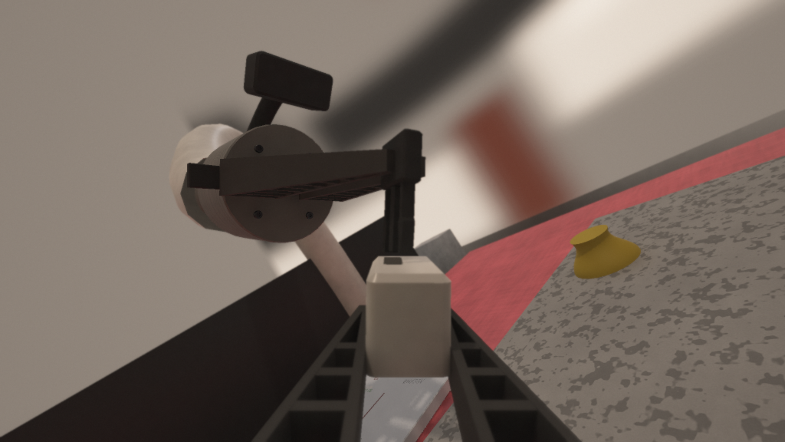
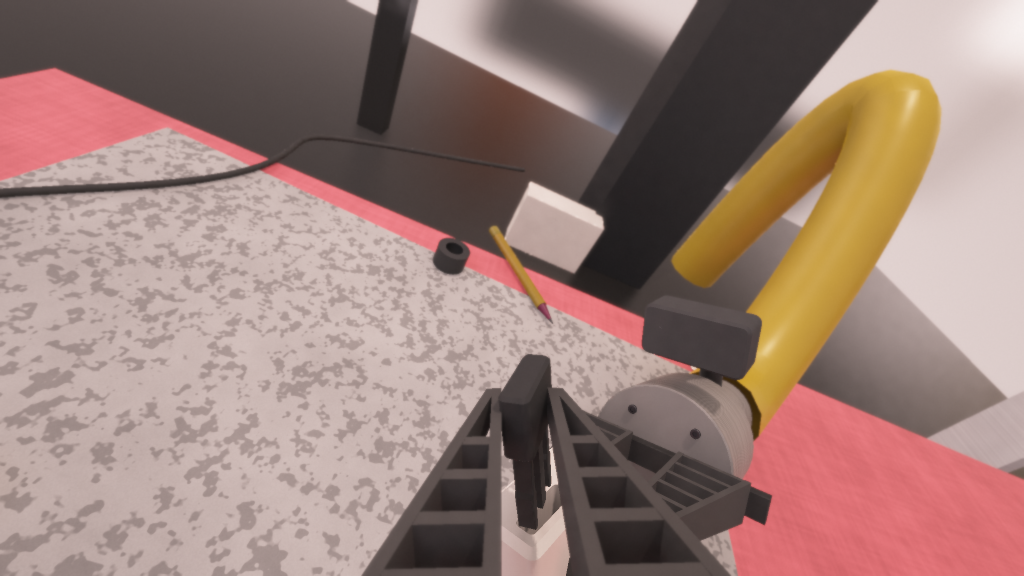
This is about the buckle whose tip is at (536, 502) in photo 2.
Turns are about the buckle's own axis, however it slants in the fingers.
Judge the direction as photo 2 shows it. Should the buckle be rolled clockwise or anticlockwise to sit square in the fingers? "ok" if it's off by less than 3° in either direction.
anticlockwise
